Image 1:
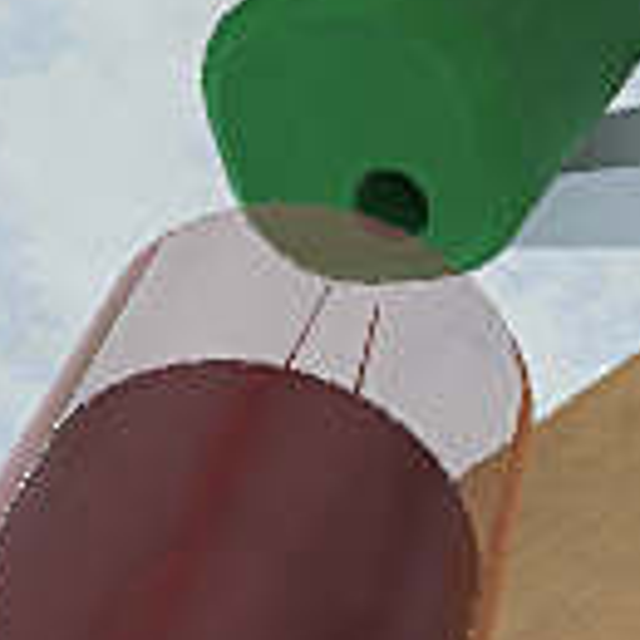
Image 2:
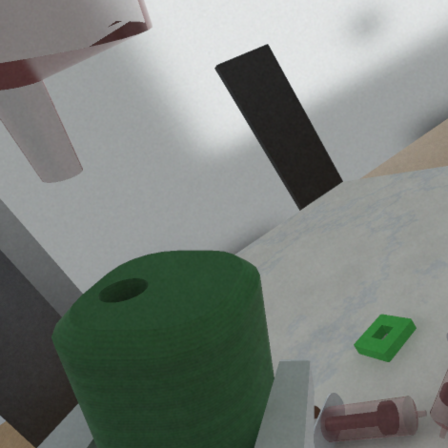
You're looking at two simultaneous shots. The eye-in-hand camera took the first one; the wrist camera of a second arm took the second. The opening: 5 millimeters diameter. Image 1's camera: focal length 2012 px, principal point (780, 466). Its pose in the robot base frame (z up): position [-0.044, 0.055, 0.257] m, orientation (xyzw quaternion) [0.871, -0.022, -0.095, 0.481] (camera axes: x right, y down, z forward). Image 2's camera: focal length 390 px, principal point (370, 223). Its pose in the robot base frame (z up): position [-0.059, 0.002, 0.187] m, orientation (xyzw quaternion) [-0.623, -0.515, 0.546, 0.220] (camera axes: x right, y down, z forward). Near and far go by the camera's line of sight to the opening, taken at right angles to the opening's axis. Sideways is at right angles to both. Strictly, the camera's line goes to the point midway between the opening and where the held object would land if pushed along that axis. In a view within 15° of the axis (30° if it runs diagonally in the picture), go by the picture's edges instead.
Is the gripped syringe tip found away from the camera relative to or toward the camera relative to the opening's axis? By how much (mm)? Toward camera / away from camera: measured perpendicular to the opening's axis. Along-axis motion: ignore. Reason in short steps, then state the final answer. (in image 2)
Image 2: leading end at (62, 174), opening at (123, 289)
Image 1: leading end at (350, 305), opening at (391, 205)
Let g be the gap along the axis, d the offset away from image 2's camera, and s the offset to the right in image 2
s ≈ -1.9 mm
In image 2 it looks 11.9 mm out along the axis: 0.89 g + 0.46 d + 0.01 s = 11.9
In image 1 it looks 5.8 mm out along the axis: 0.53 g + 0.85 d = 5.8
Solving: g = 14.6 mm, d = -2.3 mm
Final answer: 2.3 mm toward
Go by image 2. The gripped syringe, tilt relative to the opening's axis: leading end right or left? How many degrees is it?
9 deg right
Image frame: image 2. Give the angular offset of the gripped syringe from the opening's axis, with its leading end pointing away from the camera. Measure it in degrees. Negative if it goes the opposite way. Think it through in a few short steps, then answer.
If it were straight, the gripped syringe would be seen about 77° from end-on
It's seen about 71° from end-on
Its back end leans 77 - 71 = 6° toward the camera, so its leading end points away from the camera
Final answer: 6
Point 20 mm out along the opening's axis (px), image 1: (263, 351)
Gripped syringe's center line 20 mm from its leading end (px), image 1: (276, 497)
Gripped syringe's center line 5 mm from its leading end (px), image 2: (33, 121)
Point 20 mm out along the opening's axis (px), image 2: (68, 110)
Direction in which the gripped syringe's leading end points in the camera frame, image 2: [0.05, 0.82, 0.56]
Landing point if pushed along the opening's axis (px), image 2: (106, 305)
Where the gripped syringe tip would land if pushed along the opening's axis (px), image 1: (435, 203)
